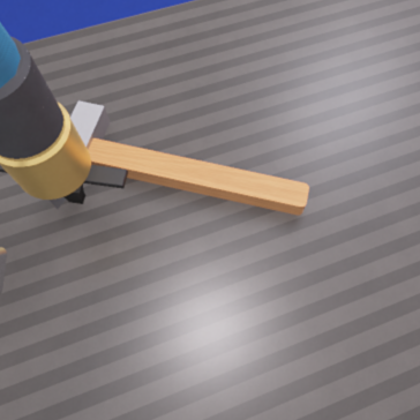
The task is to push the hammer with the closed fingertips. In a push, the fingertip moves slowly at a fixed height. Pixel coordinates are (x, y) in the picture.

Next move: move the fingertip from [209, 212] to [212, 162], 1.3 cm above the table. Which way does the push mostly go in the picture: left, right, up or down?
up

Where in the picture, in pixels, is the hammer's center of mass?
[92, 149]

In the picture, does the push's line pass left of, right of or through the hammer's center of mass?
Right of it

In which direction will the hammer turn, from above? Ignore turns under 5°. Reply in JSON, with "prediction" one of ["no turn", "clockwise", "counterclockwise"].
{"prediction": "counterclockwise"}
